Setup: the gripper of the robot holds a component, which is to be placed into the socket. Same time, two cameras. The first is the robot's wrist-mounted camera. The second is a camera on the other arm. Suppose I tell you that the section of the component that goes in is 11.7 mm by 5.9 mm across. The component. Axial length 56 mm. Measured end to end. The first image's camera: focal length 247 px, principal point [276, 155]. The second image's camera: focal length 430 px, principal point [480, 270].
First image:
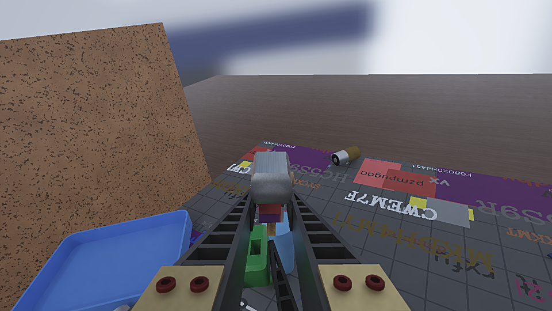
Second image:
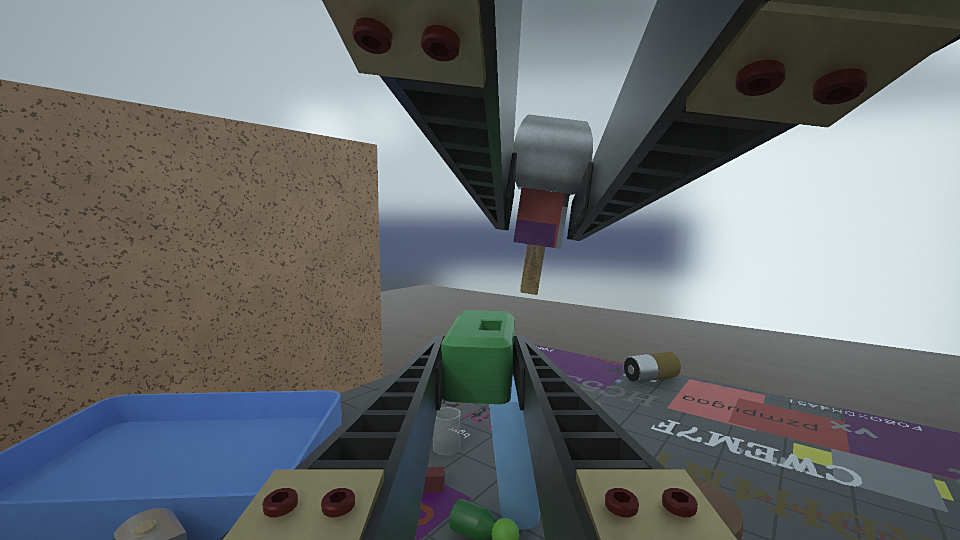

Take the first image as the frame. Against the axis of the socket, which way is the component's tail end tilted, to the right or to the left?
Right
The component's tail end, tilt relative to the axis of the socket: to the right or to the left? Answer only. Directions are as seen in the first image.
Right
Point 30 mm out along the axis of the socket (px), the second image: [491, 238]
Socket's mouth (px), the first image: [255, 246]
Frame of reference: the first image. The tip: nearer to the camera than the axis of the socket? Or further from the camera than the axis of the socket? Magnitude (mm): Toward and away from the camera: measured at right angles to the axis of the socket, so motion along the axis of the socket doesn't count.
0.9 mm further
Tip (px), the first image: [271, 229]
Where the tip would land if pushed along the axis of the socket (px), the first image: [273, 240]
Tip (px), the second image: [528, 290]
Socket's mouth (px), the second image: [490, 324]
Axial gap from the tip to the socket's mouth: 11.7 mm
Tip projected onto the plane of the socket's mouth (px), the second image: [528, 323]
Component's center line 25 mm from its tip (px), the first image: [271, 202]
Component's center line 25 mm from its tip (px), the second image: [540, 219]
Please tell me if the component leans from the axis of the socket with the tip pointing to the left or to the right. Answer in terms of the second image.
Left
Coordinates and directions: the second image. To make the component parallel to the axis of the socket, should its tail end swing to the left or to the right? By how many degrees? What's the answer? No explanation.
7.7° left
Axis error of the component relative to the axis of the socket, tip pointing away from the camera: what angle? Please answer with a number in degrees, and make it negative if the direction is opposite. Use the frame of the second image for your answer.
0.4
